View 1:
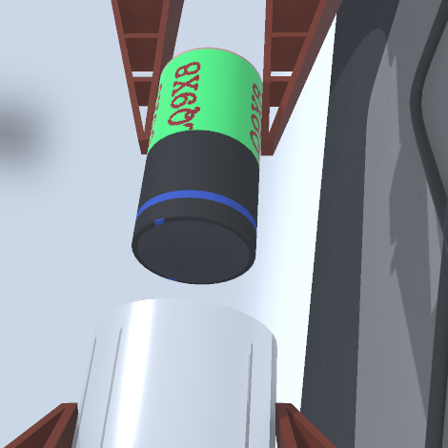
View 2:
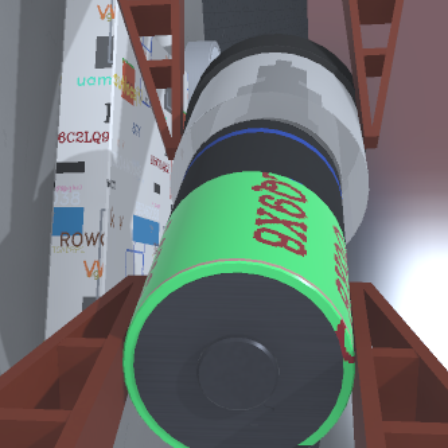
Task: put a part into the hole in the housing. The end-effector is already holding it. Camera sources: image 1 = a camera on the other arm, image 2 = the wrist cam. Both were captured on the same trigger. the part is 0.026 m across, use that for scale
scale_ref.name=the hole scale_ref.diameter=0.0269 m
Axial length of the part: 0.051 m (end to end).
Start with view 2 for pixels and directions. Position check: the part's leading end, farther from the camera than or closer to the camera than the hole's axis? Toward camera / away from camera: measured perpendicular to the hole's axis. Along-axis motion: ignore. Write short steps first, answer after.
View 2: tip at (262, 194), hole at (269, 187)
View 1: tip at (193, 254), hole at (185, 343)
Let g be the gap along the axis, d the offset away from view 2's camera, and s the offset to the right in view 2
s ≈ -1.1 mm
In view 2 it looks 1.2 mm out along the axis: 0.38 g + 0.92 d + 0.01 s = 1.2
In view 1 it looks 18.4 mm out along the axis: 0.91 g - 0.41 d - 0.1 s = 18.4
Solving: g = 17.4 mm, d = -5.9 mm
=> closer
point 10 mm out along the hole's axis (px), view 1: (190, 299)
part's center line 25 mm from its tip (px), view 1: (203, 163)
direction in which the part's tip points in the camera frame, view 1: [-0.07, 0.82, -0.56]
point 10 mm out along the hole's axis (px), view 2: (266, 209)
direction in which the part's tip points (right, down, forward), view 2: [0.02, -0.25, 0.97]
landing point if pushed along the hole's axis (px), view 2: (267, 156)
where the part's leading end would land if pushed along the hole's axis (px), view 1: (185, 330)

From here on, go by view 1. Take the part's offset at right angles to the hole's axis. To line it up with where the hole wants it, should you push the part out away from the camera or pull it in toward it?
Push out

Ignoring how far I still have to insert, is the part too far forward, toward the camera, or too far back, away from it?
It's too far forward.
